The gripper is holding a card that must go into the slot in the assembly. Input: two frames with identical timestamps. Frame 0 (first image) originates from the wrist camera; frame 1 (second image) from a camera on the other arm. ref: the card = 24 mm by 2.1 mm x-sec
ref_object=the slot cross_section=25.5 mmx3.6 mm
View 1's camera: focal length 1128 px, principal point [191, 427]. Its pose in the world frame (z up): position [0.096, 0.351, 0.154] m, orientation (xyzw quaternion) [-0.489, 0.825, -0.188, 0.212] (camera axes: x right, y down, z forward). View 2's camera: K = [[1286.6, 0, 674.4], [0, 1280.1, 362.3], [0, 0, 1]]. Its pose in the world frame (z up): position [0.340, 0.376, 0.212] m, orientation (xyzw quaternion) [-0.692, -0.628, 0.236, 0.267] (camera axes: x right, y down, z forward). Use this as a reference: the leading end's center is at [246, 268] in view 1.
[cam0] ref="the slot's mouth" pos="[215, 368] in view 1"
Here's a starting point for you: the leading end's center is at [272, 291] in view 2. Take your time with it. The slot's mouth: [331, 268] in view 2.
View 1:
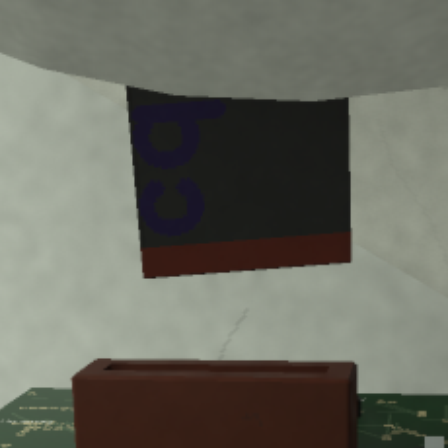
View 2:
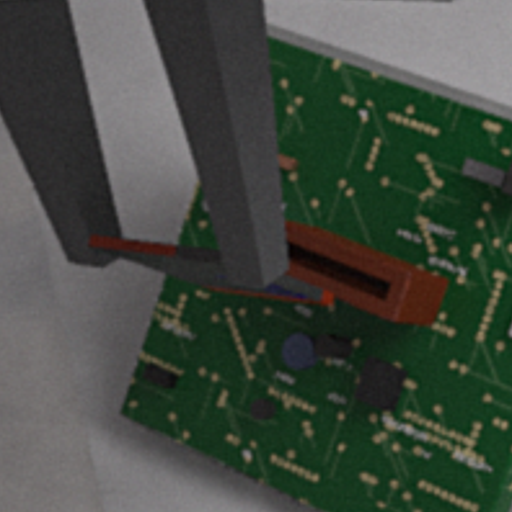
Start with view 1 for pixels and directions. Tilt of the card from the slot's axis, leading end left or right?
right
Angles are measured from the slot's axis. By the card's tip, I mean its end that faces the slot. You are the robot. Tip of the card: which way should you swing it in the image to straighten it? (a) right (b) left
b
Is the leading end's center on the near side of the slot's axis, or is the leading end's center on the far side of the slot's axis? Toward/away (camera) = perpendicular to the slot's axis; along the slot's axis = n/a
far side
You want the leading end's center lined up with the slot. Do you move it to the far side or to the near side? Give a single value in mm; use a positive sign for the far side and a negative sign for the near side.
-6
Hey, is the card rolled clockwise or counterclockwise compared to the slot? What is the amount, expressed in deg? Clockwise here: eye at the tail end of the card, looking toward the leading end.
13 deg counterclockwise
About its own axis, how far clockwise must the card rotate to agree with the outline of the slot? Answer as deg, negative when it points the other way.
13
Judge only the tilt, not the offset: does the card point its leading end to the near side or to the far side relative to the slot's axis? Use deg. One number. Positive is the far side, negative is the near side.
8
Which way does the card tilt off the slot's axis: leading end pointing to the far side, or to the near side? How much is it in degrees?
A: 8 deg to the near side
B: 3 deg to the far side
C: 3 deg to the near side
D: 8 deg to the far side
D
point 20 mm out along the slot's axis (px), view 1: [210, 187]
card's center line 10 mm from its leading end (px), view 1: [242, 182]
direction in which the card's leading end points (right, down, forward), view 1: [0.07, 0.92, 0.39]
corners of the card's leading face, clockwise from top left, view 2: [214, 278], [334, 294], [332, 305], [212, 289]
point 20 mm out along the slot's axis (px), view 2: [262, 256]
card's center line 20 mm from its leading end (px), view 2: [203, 266]
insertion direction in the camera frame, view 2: [0.31, 0.03, 0.95]
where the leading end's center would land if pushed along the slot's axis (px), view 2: [307, 296]
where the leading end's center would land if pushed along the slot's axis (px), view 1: [248, 356]
